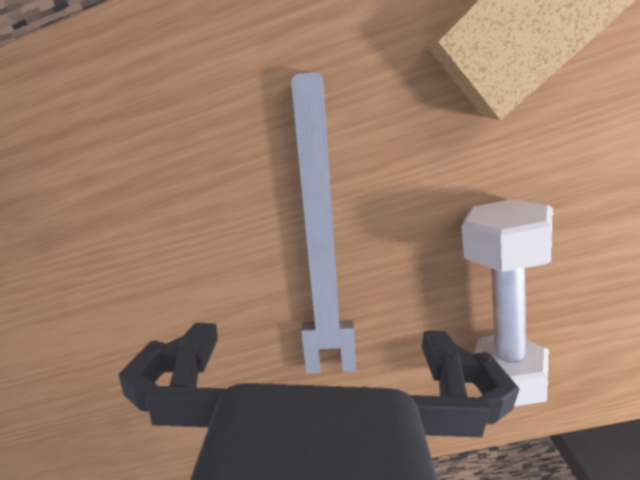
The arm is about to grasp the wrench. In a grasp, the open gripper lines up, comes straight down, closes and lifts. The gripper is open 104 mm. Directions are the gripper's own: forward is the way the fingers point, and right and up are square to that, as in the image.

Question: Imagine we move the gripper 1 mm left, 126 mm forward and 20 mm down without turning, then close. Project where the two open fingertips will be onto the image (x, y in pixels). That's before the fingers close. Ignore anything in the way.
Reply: [260, 258] and [381, 262]

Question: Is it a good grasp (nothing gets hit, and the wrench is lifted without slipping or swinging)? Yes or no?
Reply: Yes

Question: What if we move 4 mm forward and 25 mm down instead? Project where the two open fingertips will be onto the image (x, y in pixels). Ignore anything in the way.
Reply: [223, 364] and [414, 370]

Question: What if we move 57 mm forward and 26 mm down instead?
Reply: [244, 310] and [396, 316]

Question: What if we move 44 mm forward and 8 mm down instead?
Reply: [238, 297] and [403, 303]

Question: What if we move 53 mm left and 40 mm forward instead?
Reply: [150, 287] and [319, 292]
